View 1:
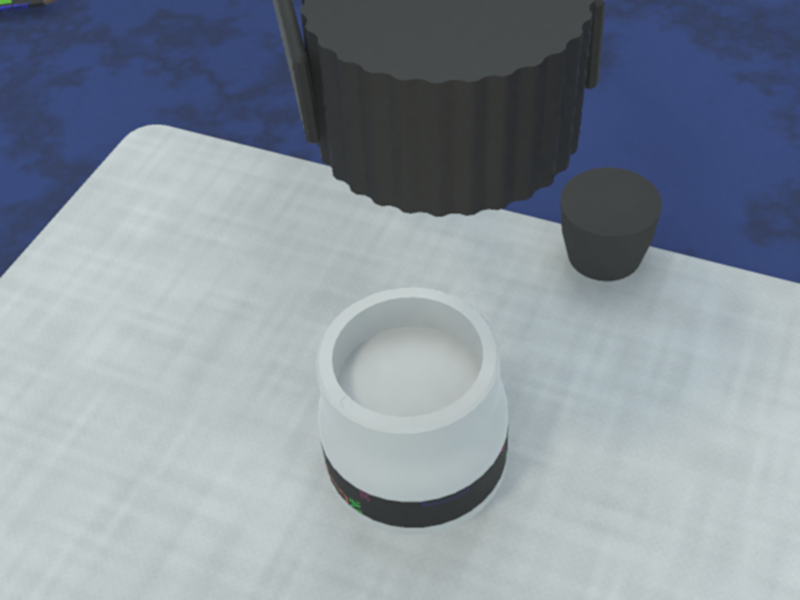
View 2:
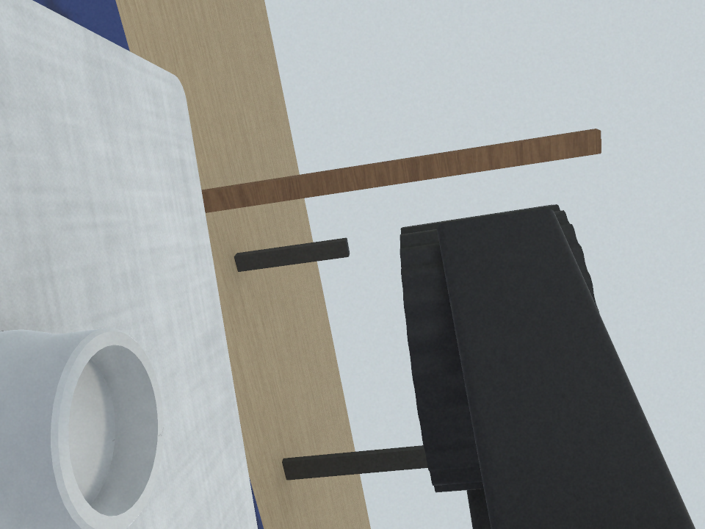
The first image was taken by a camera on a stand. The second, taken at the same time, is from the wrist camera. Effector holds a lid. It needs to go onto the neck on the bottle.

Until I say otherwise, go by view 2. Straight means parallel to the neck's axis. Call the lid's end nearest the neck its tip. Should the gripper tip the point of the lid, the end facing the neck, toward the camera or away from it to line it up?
Toward the camera
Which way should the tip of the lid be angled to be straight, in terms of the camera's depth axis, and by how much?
Toward the camera, 2°
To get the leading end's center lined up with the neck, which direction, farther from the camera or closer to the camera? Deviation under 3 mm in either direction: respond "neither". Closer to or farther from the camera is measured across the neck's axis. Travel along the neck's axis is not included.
farther
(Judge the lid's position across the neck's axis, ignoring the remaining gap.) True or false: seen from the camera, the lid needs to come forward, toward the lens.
False
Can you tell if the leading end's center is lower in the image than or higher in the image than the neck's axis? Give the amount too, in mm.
9 mm higher
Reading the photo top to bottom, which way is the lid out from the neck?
Toward the top
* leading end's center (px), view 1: (447, 127)
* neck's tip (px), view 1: (407, 354)
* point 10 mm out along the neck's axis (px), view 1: (405, 330)
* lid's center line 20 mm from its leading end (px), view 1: (446, 47)
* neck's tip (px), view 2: (119, 427)
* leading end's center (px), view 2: (420, 354)
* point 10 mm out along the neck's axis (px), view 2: (157, 423)
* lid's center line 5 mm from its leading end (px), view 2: (443, 352)
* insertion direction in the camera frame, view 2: [-0.98, 0.13, 0.13]
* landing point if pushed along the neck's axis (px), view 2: (96, 391)
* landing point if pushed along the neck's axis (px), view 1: (455, 348)
